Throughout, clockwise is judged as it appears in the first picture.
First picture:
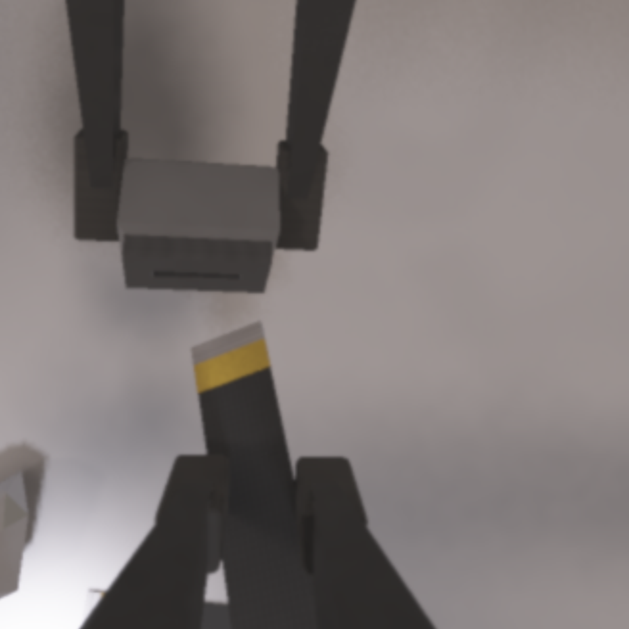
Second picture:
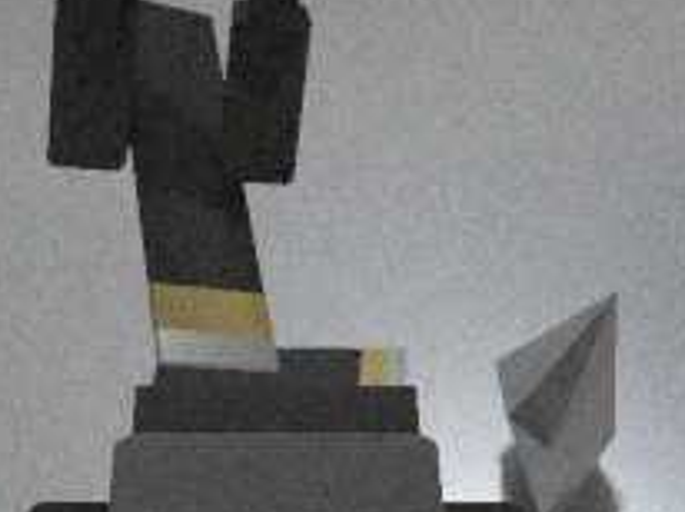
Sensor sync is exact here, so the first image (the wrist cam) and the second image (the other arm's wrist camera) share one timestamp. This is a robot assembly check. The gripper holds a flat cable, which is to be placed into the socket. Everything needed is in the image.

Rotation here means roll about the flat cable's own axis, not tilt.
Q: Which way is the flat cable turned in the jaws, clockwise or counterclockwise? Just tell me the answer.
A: Counterclockwise

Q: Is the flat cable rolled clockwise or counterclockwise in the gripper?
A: Counterclockwise
